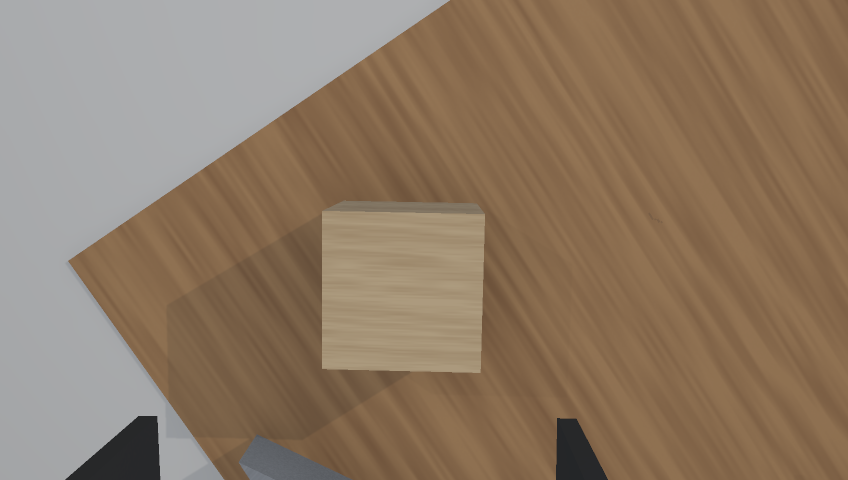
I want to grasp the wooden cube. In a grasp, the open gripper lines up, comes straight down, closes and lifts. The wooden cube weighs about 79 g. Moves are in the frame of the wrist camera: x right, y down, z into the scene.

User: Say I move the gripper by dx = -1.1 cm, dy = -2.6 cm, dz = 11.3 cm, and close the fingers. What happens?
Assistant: A finger hits the wooden cube on the way in.

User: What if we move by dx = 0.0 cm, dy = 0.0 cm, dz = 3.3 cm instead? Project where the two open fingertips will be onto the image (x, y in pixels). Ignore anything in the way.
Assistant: (212, 426) and (529, 427)

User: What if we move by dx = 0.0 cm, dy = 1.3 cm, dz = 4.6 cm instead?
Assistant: (228, 465) and (521, 467)

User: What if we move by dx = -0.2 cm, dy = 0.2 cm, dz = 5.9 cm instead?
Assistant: (232, 407) and (506, 408)

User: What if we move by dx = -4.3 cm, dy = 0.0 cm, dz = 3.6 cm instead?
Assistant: (32, 422) and (342, 424)

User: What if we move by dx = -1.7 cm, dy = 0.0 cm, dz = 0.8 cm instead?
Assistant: (88, 458) and (461, 461)
